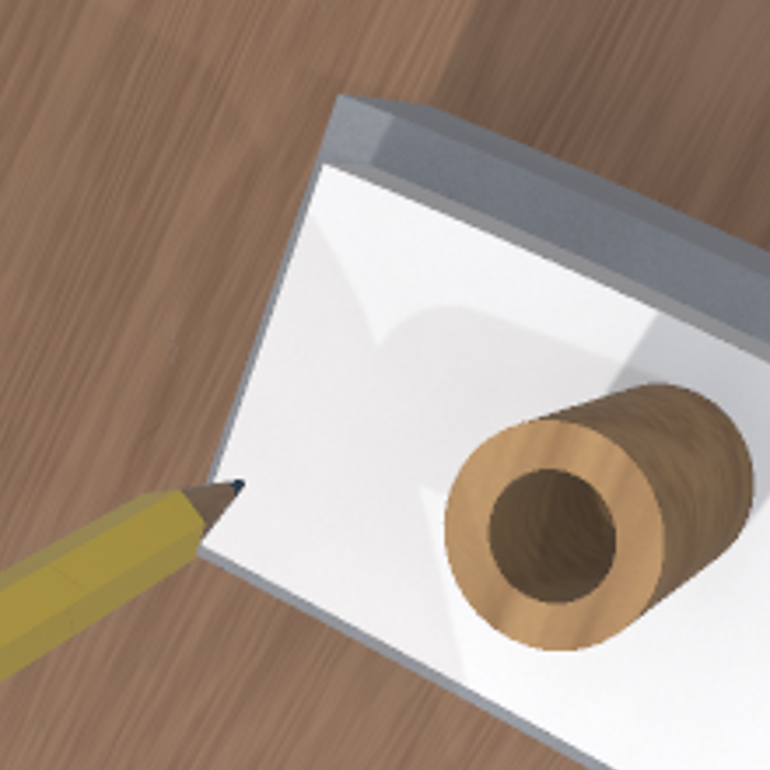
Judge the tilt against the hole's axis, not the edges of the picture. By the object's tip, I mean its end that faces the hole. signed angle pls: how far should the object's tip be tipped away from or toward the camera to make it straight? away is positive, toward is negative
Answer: +3°
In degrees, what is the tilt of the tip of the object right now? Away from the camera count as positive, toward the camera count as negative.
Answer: -3°
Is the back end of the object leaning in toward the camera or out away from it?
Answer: away
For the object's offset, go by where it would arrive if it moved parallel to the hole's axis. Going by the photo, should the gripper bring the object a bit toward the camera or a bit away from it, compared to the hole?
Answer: A bit toward the camera, 13.7 mm.
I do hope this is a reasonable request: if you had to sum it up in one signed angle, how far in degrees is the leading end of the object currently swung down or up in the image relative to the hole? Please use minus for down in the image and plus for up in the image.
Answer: +7°
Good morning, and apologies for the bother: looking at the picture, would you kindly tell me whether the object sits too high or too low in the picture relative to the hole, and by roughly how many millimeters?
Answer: Too high, by 16.9 mm
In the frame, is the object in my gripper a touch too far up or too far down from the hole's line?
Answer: up
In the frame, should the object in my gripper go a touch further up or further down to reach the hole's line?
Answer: down
